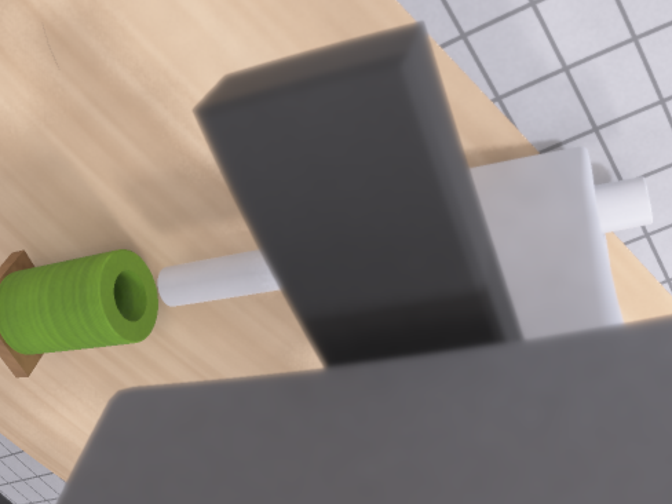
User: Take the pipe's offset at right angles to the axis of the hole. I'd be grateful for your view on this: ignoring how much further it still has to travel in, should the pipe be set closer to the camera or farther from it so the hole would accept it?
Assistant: closer

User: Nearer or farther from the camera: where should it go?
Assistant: nearer

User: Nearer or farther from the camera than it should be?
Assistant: farther
